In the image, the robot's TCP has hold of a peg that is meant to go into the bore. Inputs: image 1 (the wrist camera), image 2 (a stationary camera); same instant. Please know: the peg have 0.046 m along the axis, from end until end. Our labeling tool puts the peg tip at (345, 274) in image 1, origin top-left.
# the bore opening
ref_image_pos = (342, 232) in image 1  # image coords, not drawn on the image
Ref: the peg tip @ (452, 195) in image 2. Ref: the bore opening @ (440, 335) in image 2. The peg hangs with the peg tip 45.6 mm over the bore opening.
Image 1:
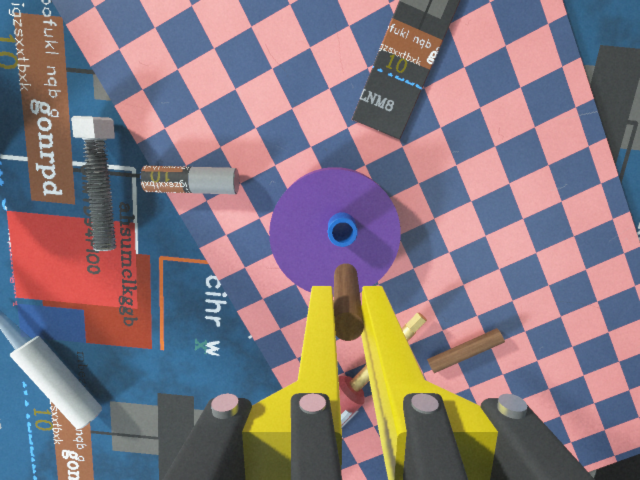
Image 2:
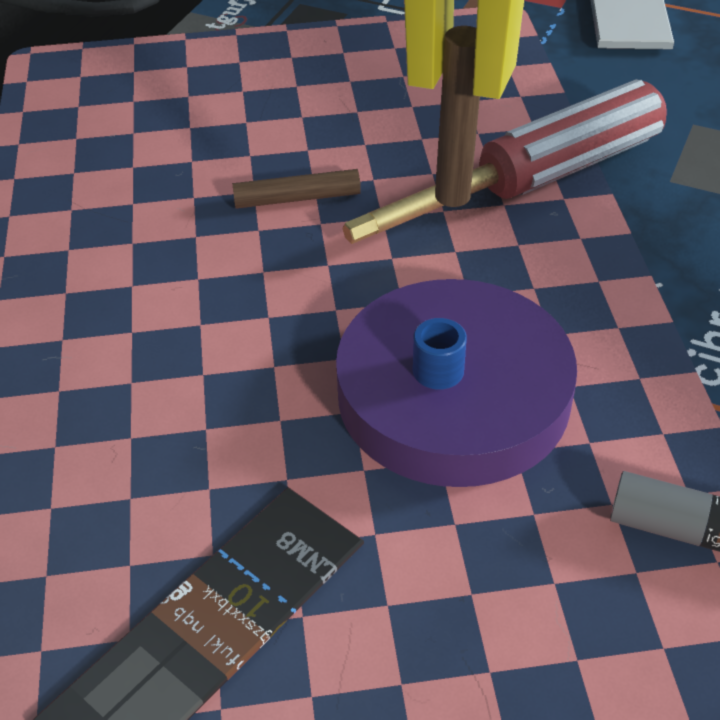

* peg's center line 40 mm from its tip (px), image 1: (347, 318)
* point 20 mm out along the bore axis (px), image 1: (343, 242)
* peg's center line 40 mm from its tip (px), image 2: (463, 58)
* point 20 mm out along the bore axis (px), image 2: (442, 284)
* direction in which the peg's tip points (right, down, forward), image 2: [0.00, 0.68, 0.74]
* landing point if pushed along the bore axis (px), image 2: (445, 321)
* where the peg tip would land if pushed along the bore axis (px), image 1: (342, 244)

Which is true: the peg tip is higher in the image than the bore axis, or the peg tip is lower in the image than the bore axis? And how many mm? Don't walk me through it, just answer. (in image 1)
lower, 6.1 mm

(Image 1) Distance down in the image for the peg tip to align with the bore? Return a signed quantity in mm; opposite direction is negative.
-6.1

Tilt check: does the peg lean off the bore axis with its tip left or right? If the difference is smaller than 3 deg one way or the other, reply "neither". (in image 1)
neither

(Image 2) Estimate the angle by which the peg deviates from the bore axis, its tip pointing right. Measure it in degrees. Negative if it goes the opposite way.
-1

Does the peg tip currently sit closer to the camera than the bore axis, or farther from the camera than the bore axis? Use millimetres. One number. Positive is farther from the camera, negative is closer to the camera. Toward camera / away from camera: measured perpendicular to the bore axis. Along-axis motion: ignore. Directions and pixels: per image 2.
+5.9

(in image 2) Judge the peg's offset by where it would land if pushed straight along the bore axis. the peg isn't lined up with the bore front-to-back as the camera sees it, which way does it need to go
forward, toward the camera
